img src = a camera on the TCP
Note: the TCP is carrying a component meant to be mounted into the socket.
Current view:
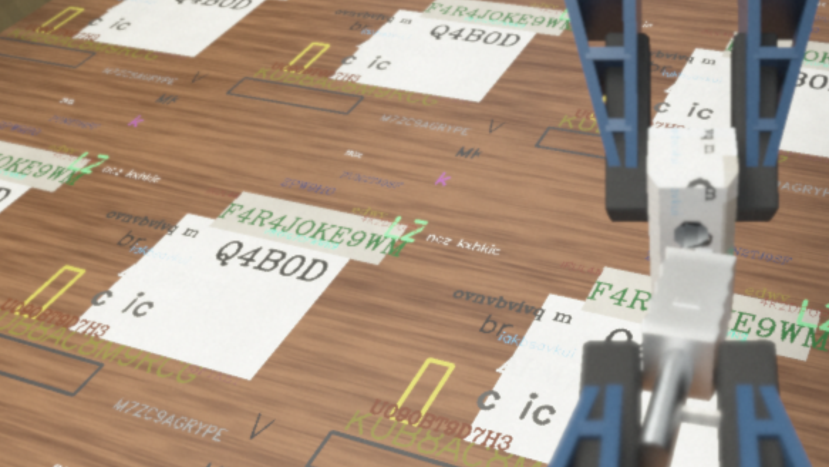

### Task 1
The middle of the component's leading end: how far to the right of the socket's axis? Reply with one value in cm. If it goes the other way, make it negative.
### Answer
+0.2
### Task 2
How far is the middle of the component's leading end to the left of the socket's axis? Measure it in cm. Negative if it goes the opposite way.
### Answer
-0.2
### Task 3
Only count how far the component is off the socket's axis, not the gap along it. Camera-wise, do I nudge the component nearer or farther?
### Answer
farther
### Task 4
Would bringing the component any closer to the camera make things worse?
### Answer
Yes
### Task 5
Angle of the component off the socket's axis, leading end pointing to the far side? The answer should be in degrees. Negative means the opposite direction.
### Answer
+1
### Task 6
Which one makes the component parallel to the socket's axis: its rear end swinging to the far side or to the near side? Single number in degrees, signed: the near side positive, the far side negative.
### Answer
-1
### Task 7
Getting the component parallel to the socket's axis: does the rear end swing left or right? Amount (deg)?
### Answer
right, 11°
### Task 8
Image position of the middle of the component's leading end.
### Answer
[705, 261]
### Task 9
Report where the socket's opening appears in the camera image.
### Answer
[691, 235]
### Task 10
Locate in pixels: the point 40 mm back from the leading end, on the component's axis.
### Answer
[657, 442]
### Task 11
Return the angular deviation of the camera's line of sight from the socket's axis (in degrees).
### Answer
37°
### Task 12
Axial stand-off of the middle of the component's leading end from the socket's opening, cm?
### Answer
0.8 cm
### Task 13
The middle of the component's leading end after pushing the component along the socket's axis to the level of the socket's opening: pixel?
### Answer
[704, 231]
